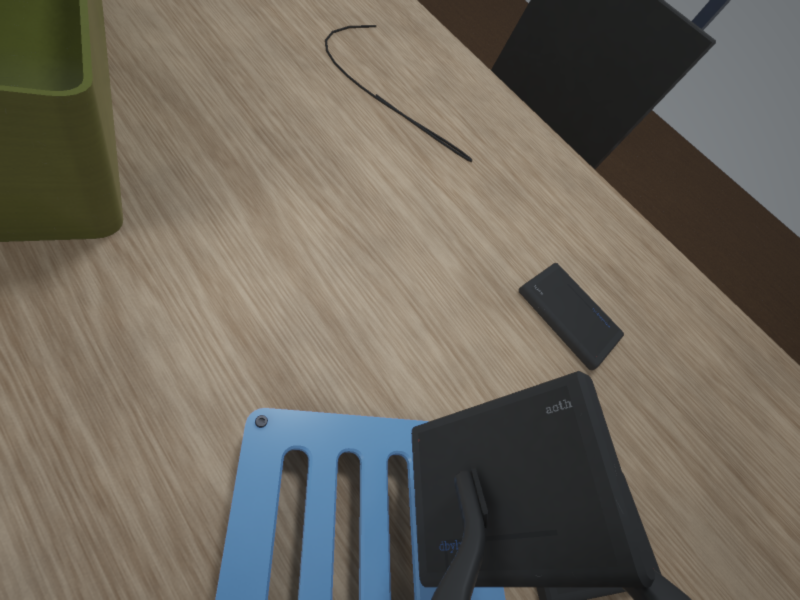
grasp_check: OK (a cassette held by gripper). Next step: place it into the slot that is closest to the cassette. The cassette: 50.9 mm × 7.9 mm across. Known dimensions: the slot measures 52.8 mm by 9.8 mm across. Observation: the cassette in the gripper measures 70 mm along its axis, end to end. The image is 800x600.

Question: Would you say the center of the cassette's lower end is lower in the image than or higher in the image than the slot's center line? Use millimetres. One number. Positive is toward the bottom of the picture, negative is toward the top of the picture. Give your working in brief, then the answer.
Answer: Leading end at (419, 499), slot at (402, 525)
Gap along the axis ≈ 17.2 mm
Pushed straight in, it lands at (401, 506)
Its miss has a component of 18.4 px toward the top of the picture
Scale that way ≈ 2.93 px/mm
Offset = 18.4 / 2.93 = 6.3 mm
Answer: -6.3

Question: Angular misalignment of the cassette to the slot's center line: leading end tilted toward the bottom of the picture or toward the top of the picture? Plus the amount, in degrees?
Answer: up, 6 degrees

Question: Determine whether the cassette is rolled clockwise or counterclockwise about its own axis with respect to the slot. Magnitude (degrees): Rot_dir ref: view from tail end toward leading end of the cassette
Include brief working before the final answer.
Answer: Across its leading end, its midline runs from (415, 431) to (424, 581)
Matched to the slot, that would run from (415, 431) to (424, 581)
So it's rolled about 0°
Answer: 0 degrees

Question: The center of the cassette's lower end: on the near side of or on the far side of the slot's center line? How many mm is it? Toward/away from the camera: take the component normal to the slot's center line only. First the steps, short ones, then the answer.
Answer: Leading end at (419, 499), slot at (402, 525)
Gap along the axis ≈ 17.2 mm
Pushed straight in, it lands at (401, 506)
Its miss has a component of 4.4 px to the far side
Scale that way ≈ 2.42 px/mm
Offset = 4.4 / 2.42 = 1.8 mm
Answer: far side, 1.8 mm

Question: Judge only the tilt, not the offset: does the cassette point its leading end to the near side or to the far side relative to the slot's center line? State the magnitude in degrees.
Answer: near side, 20 degrees

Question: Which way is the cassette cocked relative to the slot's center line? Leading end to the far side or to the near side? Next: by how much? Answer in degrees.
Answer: near side, 20 degrees

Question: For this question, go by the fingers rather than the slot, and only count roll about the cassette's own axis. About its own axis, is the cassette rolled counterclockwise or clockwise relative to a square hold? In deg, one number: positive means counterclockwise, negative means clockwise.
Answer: -1

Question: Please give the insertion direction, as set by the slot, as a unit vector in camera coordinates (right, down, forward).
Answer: [-0.37, 0.53, 0.76]

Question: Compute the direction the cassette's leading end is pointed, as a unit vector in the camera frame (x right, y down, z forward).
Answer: [-0.68, 0.43, 0.59]

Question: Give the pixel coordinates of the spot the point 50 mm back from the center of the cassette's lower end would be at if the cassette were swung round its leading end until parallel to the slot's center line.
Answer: (498, 470)
